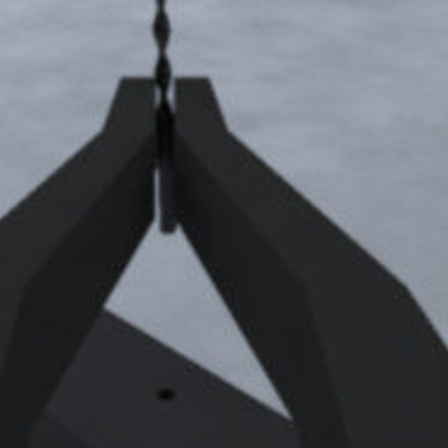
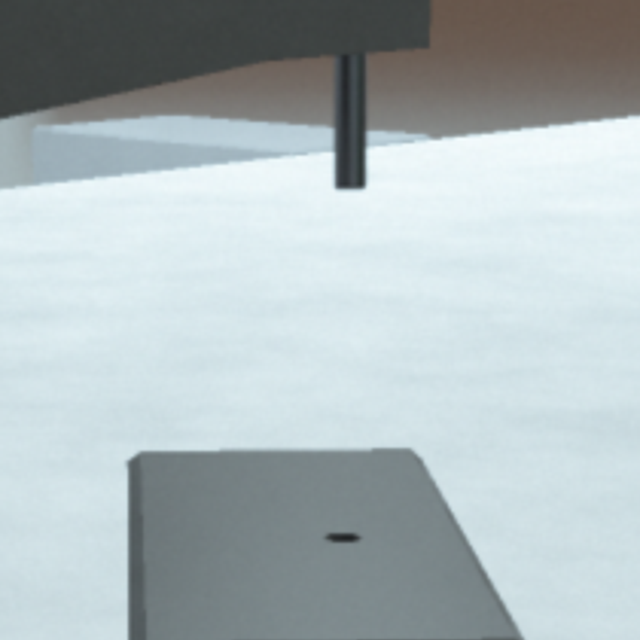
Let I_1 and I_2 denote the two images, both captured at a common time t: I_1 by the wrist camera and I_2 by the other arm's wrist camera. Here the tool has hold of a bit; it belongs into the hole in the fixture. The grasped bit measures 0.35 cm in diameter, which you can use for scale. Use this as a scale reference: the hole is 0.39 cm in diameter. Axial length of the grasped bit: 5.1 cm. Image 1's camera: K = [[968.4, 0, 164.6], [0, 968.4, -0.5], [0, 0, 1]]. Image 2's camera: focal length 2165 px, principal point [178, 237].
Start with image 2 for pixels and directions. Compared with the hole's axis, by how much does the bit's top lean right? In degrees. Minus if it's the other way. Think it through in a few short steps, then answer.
Lower end at [350, 190]
10 mm back along its center line: [350, 92]
If it were straight, that would be at [350, 93]
The difference has a component of 0.5 px left
At about 9.8 px/mm, that's 0.5 / 9.8 = 0.1 mm
Its top leans asin(0.1 / 10) = 1° that way, so its lower end points right
Final answer: -1
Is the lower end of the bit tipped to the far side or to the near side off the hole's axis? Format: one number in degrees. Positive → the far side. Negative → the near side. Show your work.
If it were straight, the bit would be seen about 83° from end-on
It's seen about 86° from end-on
Its top leans 86 - 83 = 3° to the far side, so its lower end points to the near side
Final answer: -3
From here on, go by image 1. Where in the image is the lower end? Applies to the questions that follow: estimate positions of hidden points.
[168, 231]
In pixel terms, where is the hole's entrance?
[165, 394]
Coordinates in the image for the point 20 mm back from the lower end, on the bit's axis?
[164, 136]
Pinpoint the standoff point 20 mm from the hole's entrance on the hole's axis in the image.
[165, 308]
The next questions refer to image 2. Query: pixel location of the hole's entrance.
[342, 537]
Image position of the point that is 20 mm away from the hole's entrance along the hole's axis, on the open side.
[343, 351]
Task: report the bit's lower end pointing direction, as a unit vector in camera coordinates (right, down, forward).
[0.01, 1.00, 0.09]
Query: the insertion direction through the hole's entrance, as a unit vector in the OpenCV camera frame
[0.00, 0.99, 0.14]
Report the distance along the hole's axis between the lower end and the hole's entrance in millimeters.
36.9 mm
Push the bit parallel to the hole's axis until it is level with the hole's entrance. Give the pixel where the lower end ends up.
[347, 537]
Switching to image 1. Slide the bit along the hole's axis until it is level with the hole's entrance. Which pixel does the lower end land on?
[168, 393]
